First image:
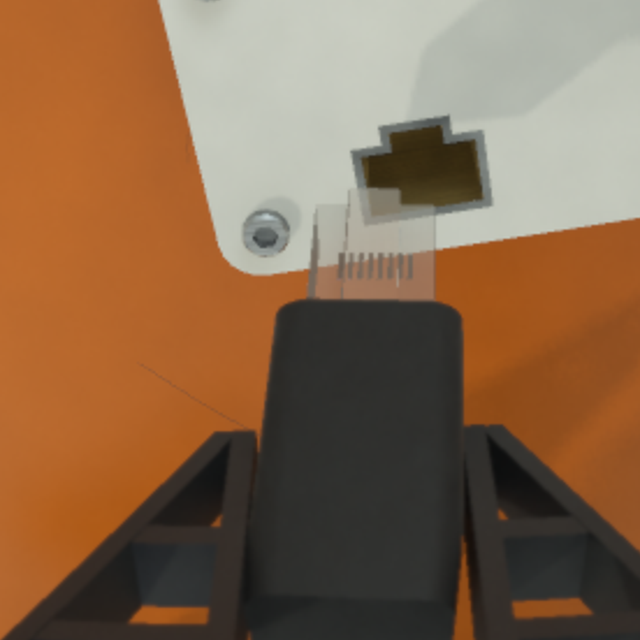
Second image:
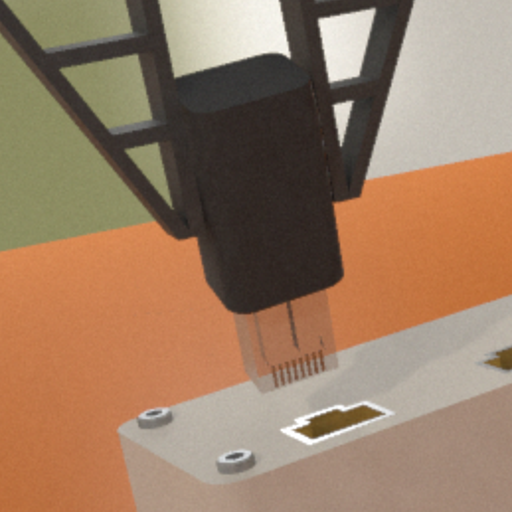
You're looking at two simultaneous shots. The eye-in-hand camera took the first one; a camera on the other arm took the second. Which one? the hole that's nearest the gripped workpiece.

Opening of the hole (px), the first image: (422, 178)
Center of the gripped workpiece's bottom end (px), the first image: (375, 226)
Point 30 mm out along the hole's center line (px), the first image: (444, 333)
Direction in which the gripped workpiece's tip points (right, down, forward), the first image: [0.13, -0.69, 0.71]
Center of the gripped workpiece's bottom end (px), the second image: (292, 370)
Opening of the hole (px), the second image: (338, 422)
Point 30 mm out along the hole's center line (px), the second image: (299, 220)
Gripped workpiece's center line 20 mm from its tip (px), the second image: (269, 248)
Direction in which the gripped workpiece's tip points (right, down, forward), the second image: [0.06, 0.82, 0.57]
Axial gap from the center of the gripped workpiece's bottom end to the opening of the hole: 0.010 m
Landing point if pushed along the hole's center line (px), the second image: (304, 433)
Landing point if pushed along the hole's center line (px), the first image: (372, 184)
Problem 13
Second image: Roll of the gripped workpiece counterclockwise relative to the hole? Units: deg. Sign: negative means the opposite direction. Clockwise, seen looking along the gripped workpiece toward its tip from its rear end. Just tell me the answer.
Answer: -7.8
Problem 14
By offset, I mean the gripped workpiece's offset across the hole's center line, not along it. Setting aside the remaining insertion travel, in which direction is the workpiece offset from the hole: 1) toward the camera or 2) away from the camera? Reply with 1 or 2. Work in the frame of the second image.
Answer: 1
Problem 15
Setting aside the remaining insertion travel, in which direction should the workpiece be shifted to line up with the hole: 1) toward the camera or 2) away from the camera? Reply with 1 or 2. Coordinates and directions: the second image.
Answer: 2
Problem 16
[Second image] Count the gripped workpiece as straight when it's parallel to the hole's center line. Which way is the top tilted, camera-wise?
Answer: Toward the camera.
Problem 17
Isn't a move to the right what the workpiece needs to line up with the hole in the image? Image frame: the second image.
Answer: Yes
